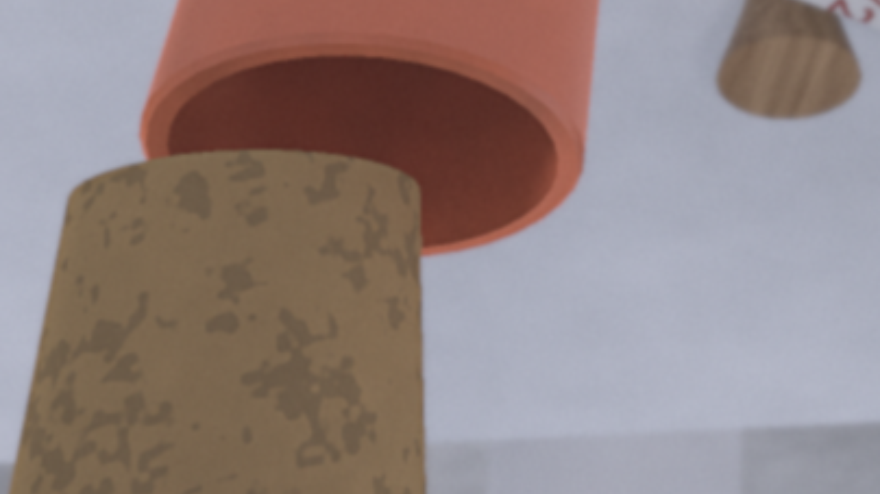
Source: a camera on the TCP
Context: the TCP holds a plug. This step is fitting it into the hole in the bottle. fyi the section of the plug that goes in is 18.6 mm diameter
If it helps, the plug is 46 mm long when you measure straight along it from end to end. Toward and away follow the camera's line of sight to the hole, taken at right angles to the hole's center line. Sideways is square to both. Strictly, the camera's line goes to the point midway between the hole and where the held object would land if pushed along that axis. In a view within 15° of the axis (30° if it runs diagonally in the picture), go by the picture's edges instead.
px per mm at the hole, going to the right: 20.1

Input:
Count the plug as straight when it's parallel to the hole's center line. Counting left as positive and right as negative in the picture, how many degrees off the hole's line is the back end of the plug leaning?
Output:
-8°

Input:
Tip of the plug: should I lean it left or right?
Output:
Right.
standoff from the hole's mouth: 2.3 mm
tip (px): (251, 199)

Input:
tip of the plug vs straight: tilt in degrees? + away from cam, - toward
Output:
-14°
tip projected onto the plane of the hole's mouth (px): (260, 160)
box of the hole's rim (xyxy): [168, 55, 558, 250]
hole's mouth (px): (370, 160)
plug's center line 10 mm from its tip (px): (234, 395)
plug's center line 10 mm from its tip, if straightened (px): (205, 380)
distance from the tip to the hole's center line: 5.4 mm
